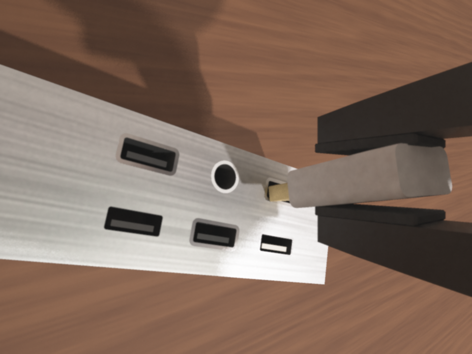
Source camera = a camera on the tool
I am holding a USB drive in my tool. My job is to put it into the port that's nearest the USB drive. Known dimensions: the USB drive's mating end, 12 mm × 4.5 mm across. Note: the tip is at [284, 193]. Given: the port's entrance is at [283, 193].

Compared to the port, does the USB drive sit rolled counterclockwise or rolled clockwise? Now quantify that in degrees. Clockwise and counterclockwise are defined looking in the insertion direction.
Counterclockwise, 14°
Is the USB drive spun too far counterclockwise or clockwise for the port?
Counterclockwise
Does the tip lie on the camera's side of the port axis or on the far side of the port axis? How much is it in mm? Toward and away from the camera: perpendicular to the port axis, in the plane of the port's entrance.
0.0 mm
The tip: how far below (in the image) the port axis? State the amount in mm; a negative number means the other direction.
0.1
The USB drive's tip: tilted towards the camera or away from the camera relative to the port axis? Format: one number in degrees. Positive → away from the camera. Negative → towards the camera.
4
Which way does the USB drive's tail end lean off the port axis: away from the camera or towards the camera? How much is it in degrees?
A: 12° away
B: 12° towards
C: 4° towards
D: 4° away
C
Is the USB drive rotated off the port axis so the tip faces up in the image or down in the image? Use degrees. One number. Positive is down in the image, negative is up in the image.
4
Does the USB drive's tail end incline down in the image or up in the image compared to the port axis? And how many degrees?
Up, 4°
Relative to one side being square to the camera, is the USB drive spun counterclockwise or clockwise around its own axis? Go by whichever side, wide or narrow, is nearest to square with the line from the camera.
Clockwise
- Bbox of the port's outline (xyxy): [266, 180, 298, 205]
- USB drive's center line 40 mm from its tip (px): [414, 171]
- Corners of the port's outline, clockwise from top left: [268, 180], [298, 189], [296, 205], [266, 197]
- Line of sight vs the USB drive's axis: 39°
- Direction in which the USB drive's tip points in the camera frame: [-0.50, 0.14, 0.85]
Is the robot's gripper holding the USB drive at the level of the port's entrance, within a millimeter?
Yes
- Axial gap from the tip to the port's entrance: 0.7 mm
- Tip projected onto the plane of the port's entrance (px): [283, 193]
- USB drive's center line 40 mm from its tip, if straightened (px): [423, 186]
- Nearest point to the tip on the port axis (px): [284, 193]
